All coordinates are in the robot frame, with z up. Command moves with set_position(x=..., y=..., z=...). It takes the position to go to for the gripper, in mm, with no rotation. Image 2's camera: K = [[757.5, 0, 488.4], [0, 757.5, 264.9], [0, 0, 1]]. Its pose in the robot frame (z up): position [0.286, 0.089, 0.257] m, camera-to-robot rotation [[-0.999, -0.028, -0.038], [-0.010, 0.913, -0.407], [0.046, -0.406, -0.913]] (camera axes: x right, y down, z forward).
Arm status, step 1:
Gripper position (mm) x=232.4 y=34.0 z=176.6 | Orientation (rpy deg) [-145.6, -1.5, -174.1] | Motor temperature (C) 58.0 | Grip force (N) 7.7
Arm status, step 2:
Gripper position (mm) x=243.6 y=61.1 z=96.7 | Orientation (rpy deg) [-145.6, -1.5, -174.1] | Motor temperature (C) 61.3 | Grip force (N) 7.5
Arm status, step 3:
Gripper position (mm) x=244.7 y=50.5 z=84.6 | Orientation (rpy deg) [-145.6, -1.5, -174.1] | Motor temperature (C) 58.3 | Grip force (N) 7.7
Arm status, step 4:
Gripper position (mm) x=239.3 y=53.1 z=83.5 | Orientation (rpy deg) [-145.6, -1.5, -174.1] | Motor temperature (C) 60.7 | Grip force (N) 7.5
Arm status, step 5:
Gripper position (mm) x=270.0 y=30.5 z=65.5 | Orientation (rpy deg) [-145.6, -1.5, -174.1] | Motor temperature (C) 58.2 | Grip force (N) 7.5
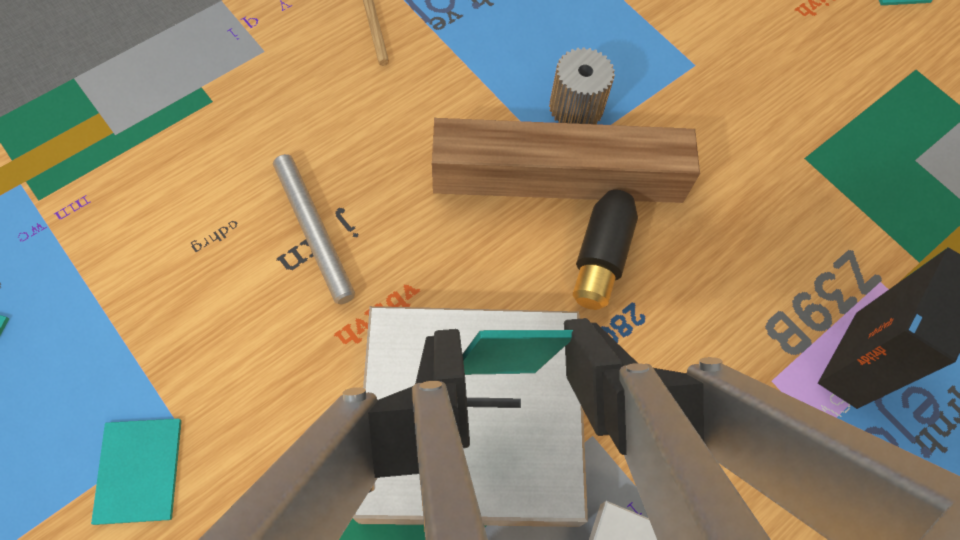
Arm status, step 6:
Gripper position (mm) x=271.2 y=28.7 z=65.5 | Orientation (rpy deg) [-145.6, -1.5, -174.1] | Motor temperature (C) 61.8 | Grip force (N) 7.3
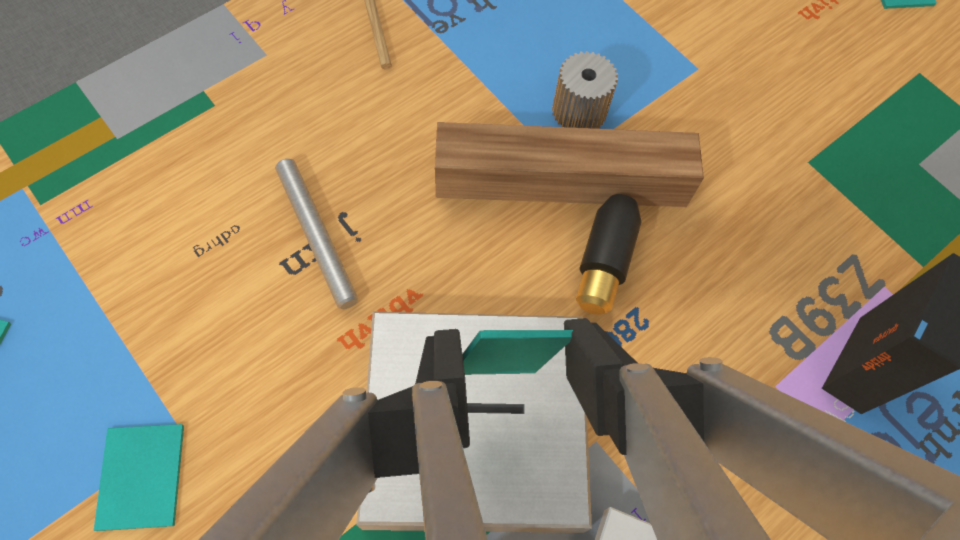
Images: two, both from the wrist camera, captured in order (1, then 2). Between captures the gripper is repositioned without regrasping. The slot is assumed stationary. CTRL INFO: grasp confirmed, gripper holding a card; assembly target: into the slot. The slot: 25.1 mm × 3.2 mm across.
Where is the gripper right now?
x=271.2 y=28.7 z=65.5
